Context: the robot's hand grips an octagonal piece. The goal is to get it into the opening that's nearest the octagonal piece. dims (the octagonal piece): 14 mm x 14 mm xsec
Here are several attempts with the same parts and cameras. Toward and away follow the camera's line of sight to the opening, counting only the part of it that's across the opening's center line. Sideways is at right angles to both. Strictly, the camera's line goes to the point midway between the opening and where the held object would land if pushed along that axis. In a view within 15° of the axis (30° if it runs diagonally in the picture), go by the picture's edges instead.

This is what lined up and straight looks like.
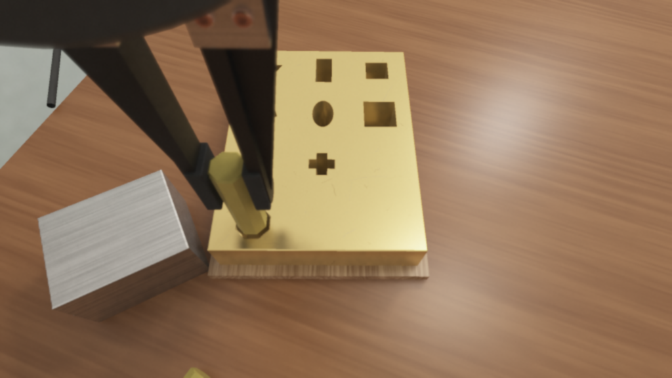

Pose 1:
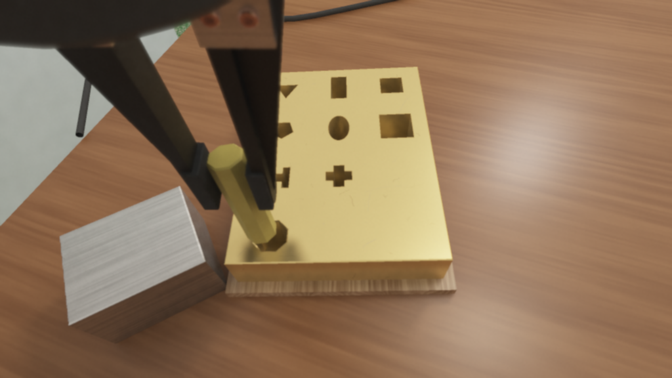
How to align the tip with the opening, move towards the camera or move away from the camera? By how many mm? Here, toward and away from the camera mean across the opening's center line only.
Towards, 2.6 mm

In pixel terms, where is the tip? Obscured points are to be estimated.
[262, 231]

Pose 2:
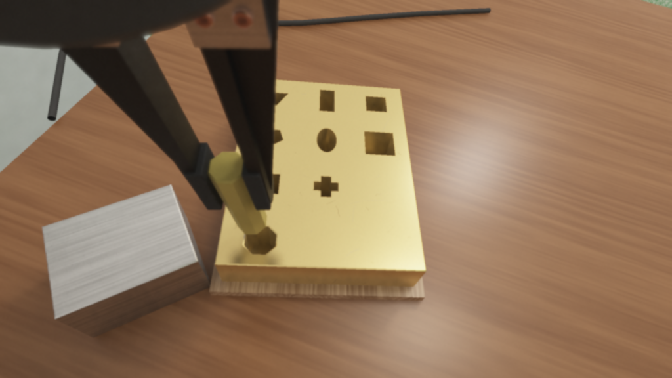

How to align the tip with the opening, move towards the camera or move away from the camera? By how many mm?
Towards, 5.1 mm

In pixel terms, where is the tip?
[252, 221]

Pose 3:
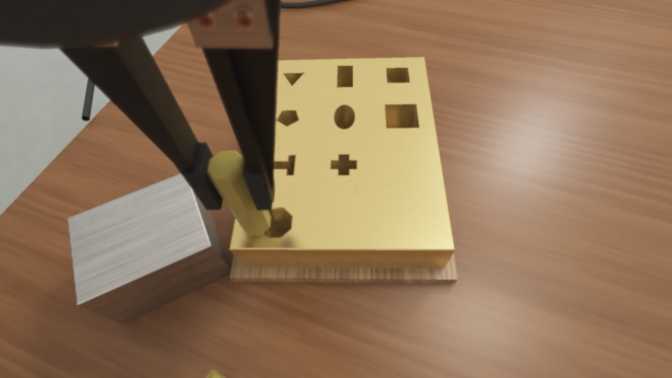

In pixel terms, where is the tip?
[256, 223]

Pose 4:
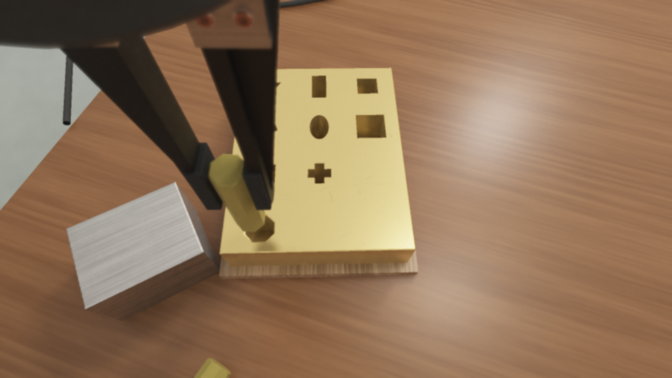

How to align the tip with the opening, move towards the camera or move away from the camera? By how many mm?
Away, 4.2 mm

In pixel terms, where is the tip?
[251, 219]

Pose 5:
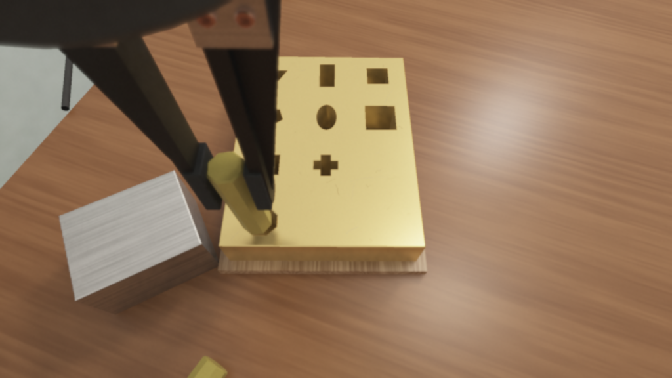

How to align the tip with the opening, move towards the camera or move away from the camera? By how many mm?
Away, 5.2 mm

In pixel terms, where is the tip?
[257, 221]

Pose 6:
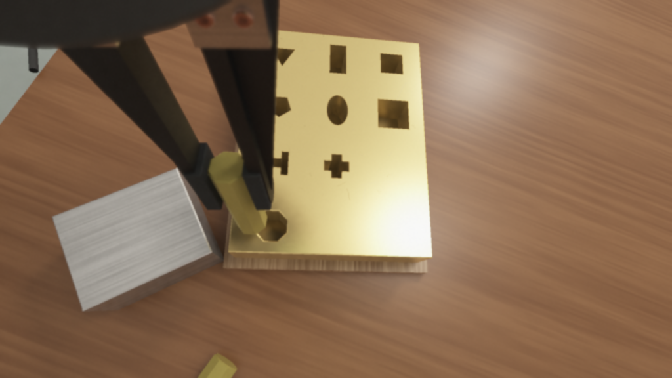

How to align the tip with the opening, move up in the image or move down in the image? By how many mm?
Down, 0.1 mm

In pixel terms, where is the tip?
[252, 221]

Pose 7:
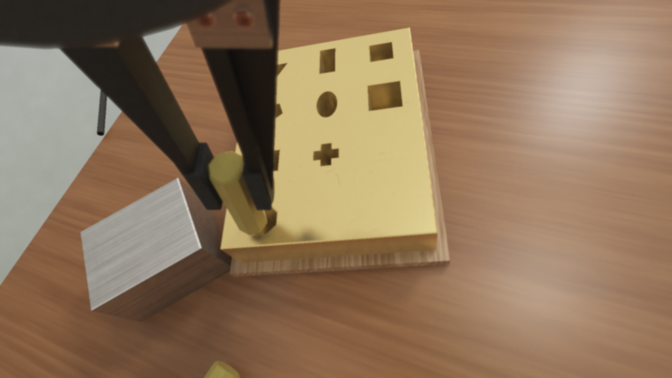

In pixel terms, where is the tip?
[252, 221]
